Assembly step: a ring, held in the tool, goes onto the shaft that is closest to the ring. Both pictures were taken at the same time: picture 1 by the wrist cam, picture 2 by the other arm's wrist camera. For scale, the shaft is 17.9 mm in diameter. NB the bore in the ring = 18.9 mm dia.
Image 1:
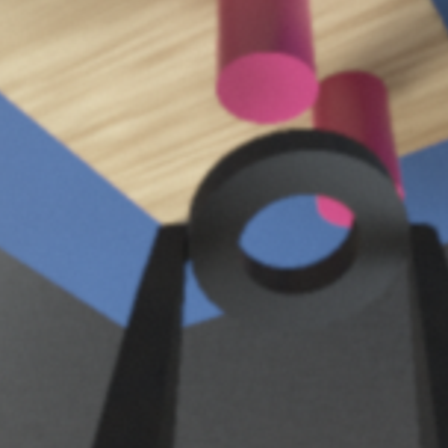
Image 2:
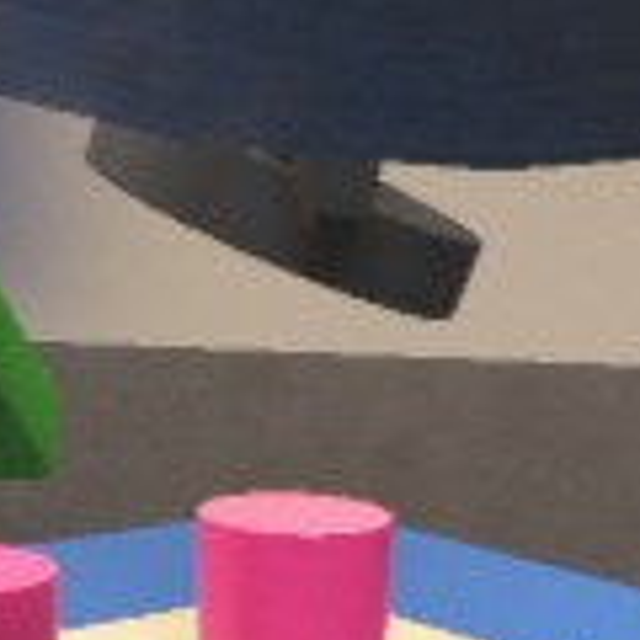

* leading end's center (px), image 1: (294, 219)
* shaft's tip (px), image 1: (266, 90)
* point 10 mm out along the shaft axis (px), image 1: (268, 134)
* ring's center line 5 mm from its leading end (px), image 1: (298, 238)
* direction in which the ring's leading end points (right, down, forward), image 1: [-0.15, -0.55, 0.82]
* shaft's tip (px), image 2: (295, 513)
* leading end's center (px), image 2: (272, 238)
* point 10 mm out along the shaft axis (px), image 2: (297, 405)
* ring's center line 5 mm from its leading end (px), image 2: (292, 184)
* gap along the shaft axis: 2.5 cm
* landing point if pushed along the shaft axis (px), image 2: (268, 522)
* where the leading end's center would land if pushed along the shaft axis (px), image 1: (287, 103)

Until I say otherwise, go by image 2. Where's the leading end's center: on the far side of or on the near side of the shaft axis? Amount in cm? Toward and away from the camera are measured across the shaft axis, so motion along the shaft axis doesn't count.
near side, 0.4 cm

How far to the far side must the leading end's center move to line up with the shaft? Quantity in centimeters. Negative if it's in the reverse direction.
0.4

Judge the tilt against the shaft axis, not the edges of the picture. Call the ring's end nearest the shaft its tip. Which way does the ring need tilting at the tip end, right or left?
Right

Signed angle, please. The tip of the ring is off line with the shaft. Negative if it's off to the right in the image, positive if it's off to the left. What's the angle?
20.0°
